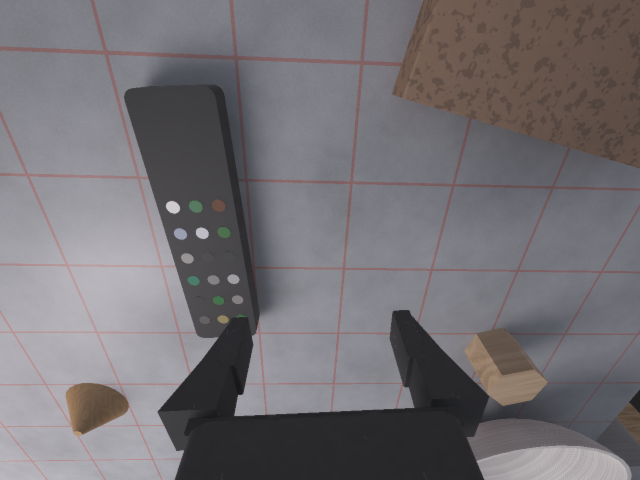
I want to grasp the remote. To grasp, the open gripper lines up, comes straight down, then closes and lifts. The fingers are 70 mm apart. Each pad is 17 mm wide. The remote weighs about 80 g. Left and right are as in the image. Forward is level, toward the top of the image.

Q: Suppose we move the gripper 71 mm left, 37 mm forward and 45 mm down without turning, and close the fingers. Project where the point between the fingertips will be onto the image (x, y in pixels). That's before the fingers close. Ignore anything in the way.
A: (192, 223)

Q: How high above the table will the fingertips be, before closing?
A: 11 mm

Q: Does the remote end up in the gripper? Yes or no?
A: Yes

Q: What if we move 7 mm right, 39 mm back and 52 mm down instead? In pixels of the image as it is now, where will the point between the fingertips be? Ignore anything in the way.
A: (328, 314)

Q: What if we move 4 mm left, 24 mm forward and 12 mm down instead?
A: (311, 275)

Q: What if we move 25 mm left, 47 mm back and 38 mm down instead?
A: (283, 338)
